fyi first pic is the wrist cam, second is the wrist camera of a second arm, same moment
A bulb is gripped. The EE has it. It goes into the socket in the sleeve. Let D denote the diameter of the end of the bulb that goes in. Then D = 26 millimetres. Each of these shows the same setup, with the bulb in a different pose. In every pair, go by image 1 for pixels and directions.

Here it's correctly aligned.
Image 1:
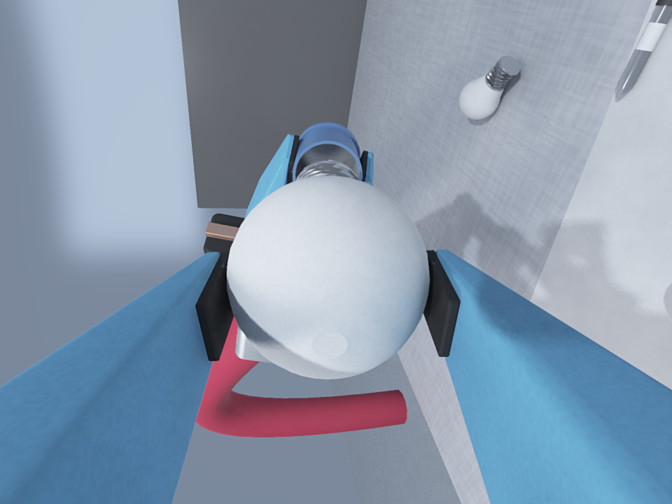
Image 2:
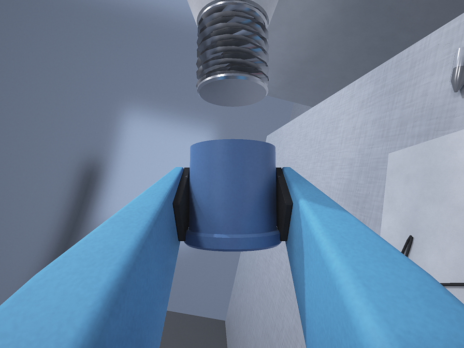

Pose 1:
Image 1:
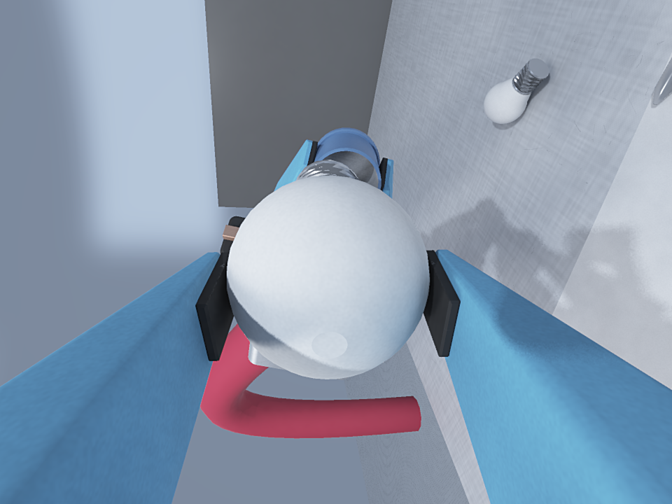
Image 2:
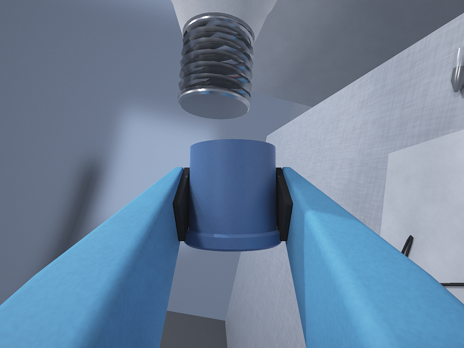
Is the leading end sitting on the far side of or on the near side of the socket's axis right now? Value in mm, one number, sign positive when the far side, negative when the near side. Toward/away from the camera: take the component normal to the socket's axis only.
-1.0
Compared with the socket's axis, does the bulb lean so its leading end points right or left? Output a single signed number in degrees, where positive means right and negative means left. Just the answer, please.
-3
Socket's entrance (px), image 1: (345, 183)

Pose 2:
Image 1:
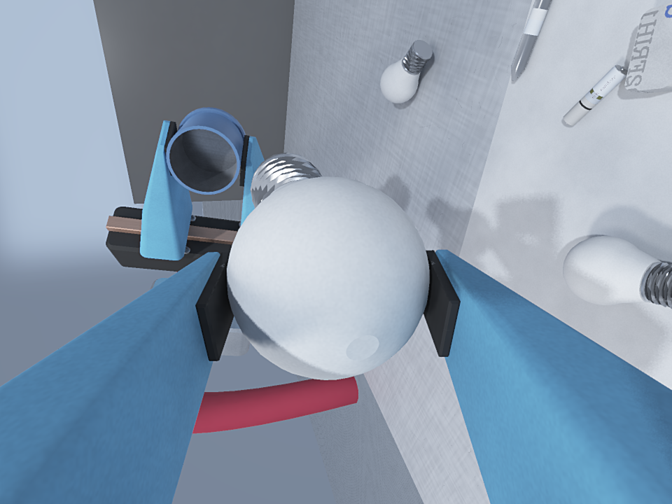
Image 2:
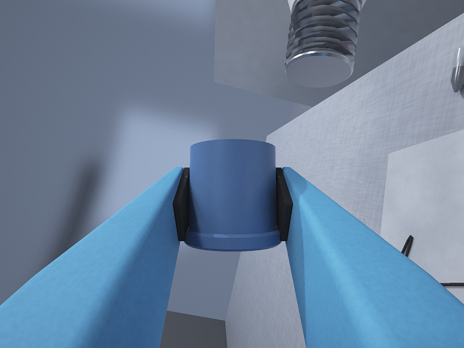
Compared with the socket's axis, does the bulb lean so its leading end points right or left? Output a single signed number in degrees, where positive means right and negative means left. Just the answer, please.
-9
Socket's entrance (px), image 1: (203, 161)

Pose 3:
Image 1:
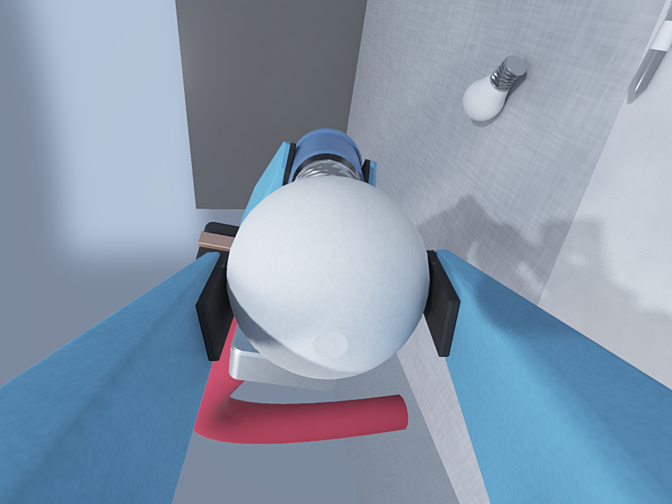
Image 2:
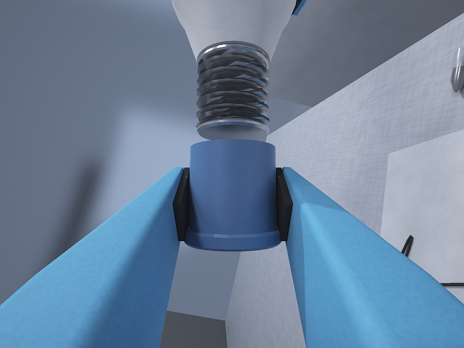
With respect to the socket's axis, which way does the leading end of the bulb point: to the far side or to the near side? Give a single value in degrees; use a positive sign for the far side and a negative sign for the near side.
0
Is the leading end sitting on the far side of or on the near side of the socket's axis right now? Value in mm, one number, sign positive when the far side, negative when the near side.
0.0
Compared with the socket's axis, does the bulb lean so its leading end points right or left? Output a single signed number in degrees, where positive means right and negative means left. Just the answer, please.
0
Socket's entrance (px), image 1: (326, 188)

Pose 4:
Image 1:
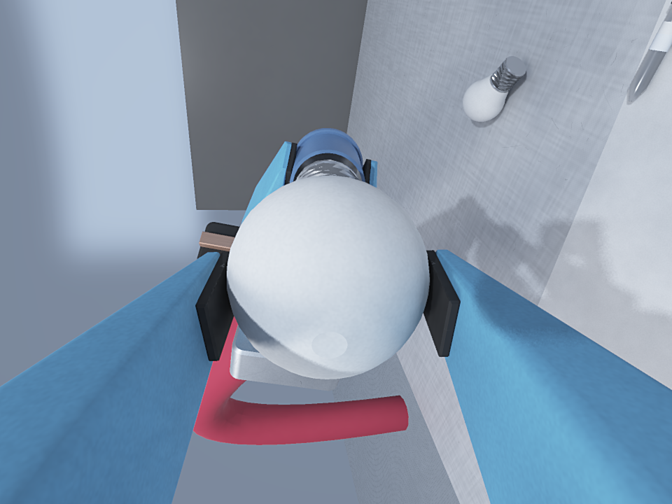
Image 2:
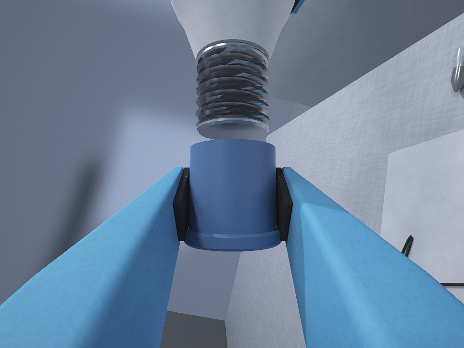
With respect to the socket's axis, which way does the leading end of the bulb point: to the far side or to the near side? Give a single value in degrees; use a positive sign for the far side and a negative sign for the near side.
0
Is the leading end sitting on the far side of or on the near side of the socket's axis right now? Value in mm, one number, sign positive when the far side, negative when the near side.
0.0
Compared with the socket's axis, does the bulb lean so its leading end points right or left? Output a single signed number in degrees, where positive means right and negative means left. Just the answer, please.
0
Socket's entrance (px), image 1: (327, 187)
